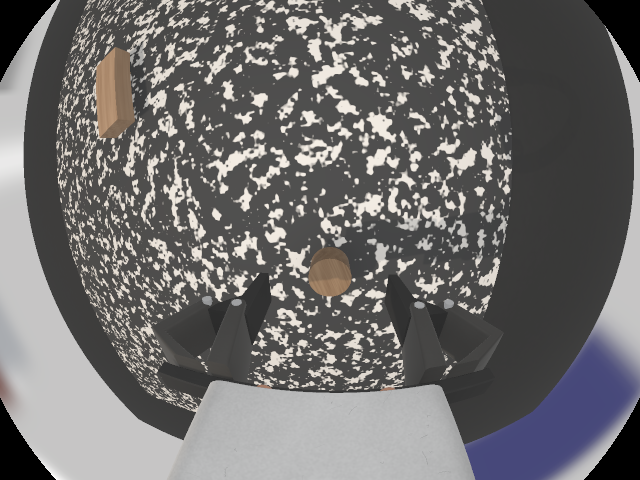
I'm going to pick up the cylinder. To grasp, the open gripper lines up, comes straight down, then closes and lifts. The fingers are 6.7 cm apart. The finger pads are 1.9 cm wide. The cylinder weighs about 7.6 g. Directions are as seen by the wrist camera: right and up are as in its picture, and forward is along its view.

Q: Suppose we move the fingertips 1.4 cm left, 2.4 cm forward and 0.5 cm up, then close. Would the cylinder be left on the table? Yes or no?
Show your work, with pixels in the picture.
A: Open fingertips: [258, 272] and [356, 275]
Their height above the table: 1.5 cm
Way in: clear.
The fingers overlap it by 0.6 cm from their tips.
Width at the pads: 2.6 cm
Once gripped, the pads press on it head-on.
Weight: about 7.6 g
Center of mass: [329, 271], 0.1 cm horizontally from the middle of where it's gripped
The pads can hold that.
Answer: No

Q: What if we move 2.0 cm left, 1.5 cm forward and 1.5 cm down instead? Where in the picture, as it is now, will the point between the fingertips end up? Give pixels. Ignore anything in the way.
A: [296, 306]

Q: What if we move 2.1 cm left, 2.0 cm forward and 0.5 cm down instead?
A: [294, 290]

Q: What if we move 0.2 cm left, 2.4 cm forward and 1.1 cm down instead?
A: [324, 296]
